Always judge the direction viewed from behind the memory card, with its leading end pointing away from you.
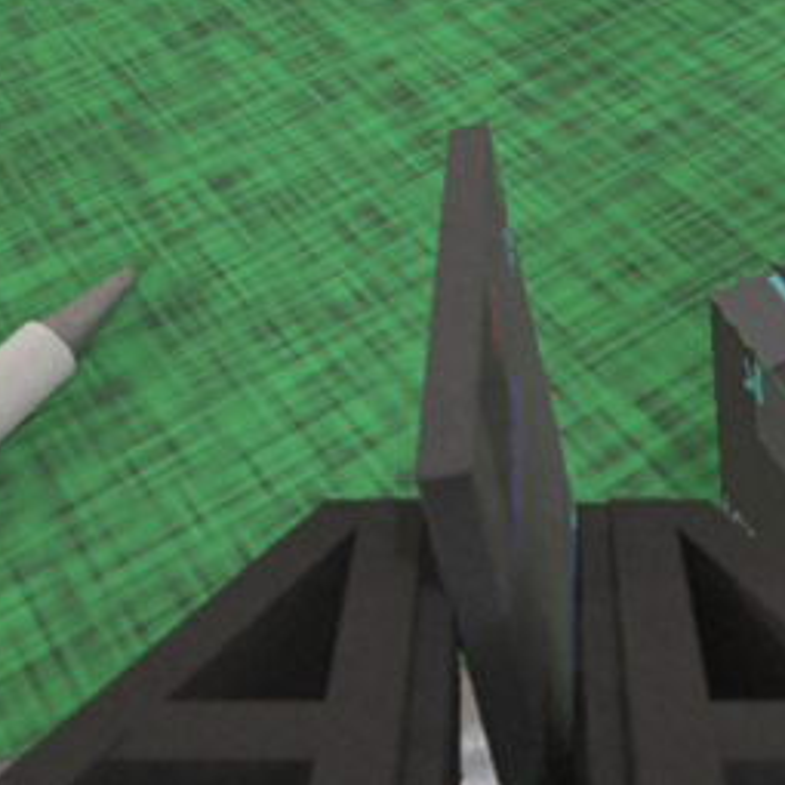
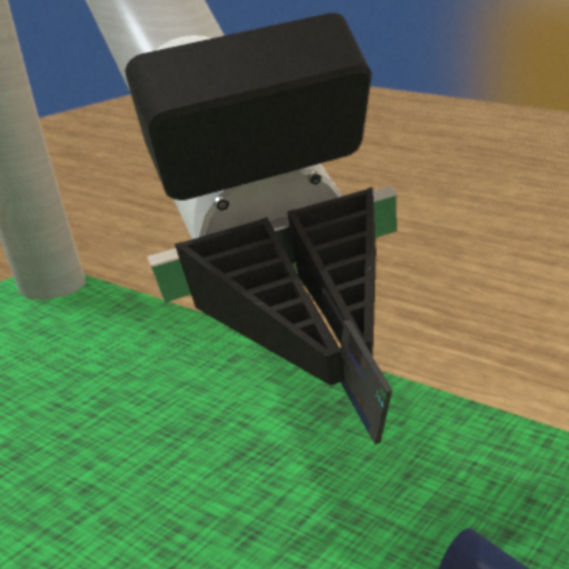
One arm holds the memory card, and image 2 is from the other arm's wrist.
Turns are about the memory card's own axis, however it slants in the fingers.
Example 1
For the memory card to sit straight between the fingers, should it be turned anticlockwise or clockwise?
clockwise
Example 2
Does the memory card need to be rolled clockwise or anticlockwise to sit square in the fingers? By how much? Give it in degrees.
12 degrees clockwise
